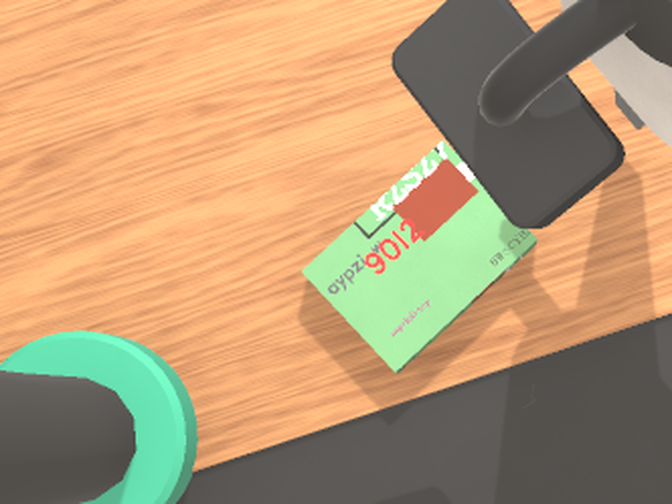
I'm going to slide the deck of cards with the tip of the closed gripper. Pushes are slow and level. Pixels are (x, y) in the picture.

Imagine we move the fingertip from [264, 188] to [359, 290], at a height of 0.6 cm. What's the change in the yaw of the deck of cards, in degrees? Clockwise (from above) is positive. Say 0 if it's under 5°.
-25
